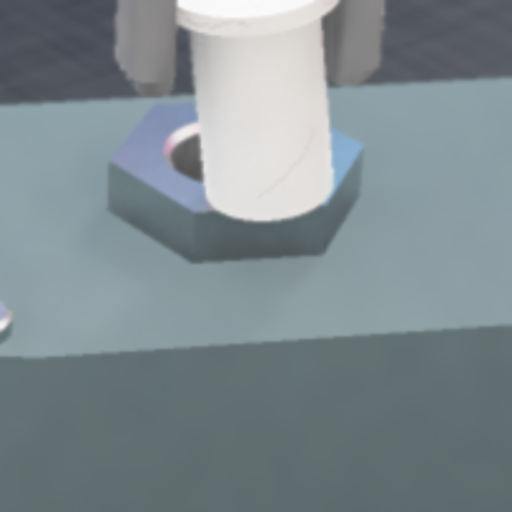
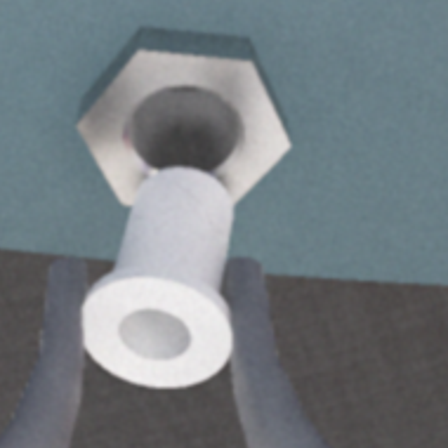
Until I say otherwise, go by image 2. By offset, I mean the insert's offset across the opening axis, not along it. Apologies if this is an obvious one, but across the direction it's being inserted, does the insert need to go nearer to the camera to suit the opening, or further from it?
nearer
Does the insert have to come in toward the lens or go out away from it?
in
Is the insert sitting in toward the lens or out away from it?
out
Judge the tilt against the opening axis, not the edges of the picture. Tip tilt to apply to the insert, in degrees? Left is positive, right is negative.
+7°
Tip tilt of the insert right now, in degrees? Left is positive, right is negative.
-7°
